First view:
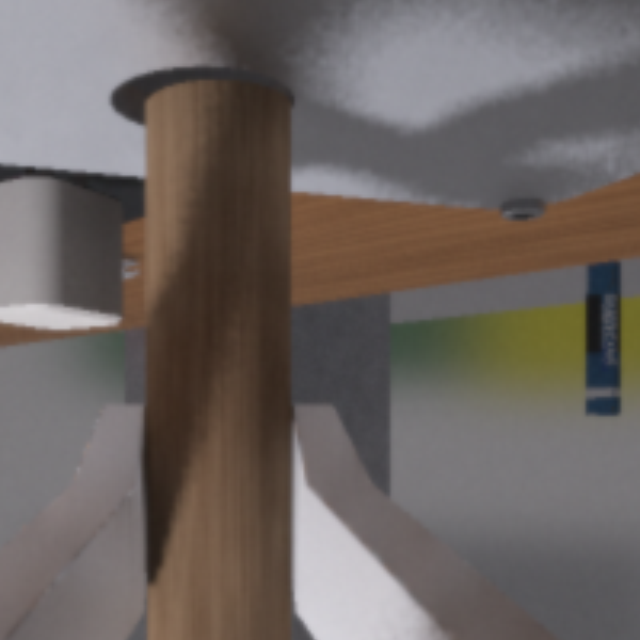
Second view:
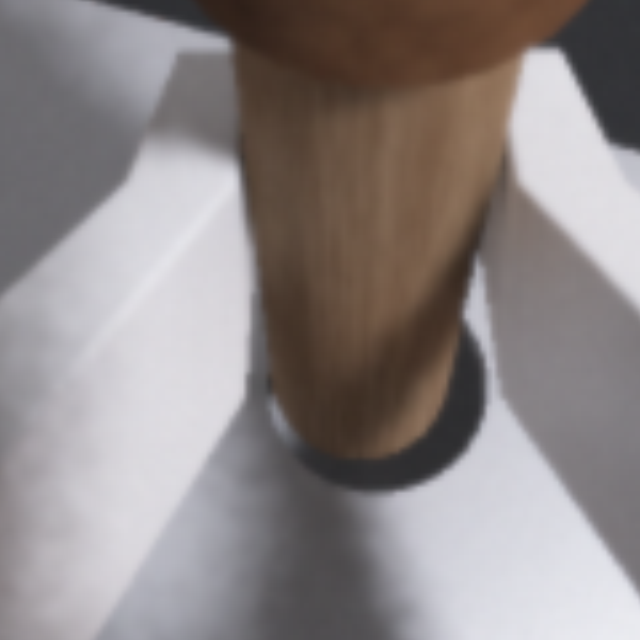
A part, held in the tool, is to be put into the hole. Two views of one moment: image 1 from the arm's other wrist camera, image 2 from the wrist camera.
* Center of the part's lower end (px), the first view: (218, 108)
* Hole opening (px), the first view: (202, 103)
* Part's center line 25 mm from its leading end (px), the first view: (218, 325)
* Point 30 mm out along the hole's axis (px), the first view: (203, 367)
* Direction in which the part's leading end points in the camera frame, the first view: [0.00, -1.00, -0.01]
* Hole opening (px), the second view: (378, 382)
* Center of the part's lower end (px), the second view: (359, 371)
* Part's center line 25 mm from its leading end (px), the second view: (364, 280)
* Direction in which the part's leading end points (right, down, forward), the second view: [-0.02, 0.43, 0.90]
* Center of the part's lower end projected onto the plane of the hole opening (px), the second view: (359, 372)
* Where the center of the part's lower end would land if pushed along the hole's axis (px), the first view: (218, 106)
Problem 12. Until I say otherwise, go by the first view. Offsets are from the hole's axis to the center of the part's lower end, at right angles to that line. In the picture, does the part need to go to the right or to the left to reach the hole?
It needs to go to the left.
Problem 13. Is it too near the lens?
No
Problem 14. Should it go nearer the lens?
Yes
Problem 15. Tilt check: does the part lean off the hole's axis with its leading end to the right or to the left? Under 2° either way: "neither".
neither
